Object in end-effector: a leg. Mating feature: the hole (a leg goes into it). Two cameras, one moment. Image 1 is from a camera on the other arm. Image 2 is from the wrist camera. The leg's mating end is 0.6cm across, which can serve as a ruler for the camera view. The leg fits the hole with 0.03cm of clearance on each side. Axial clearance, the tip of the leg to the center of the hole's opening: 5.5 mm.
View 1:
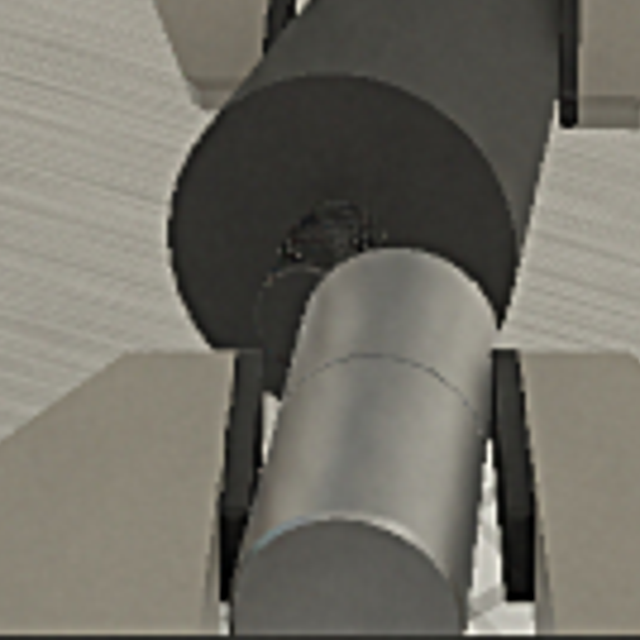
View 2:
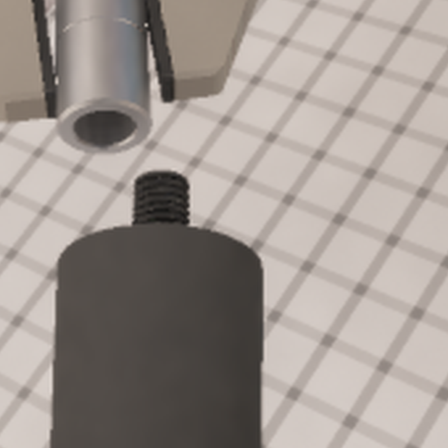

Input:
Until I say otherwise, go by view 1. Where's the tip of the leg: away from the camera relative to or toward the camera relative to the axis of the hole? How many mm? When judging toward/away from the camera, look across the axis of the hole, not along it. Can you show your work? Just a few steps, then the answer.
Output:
View 1: tip at [304, 318], hole at [400, 336]
View 2: tip at [161, 182], hole at [104, 129]
Let g be the gap along the axis, d the offset away from view 1's camera, and s the offset to the right in view 1
s ≈ -5.1 mm
In view 1 it looks -0.2 mm out along the axis: 0.49 g - 0.87 d - 0.03 s = -0.2
In view 2 it looks 5.7 mm out along the axis: 0.82 g + 0.56 d + 0.14 s = 5.7
Solving: g = 5.4 mm, d = 3.5 mm
So: Away, 3.5 mm
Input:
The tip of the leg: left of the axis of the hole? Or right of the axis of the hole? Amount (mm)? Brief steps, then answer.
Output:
Tip at [304, 318], hole at [400, 336]
Gap along the axis ≈ 5.5 mm
Pushed straight in, it lands at [290, 370]
Its miss has a component of 99.4 px left
Scale that way ≈ 19.39 px/mm
Offset = 99.4 / 19.39 = 5.1 mm
So: Left, 5.1 mm
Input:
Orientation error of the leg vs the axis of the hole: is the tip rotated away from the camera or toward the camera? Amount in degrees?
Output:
Toward, 3°
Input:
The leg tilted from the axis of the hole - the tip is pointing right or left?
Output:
Left
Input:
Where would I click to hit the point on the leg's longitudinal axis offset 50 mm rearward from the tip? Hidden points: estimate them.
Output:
[441, 35]
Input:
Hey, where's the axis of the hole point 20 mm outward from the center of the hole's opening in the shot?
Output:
[433, 167]
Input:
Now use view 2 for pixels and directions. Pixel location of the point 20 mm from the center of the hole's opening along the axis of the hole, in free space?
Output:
[109, 299]
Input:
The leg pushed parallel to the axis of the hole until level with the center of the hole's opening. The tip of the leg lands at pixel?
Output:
[159, 139]
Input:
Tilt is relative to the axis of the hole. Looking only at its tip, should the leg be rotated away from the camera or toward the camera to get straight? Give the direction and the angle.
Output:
Away from the camera, 4°
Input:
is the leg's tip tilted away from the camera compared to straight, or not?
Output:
no
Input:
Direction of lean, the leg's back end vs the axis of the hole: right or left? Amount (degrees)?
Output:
Left, 4°
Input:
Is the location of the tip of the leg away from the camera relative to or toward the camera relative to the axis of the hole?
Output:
Away
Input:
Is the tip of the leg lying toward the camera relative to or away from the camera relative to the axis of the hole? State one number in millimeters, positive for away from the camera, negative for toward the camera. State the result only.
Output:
2.3
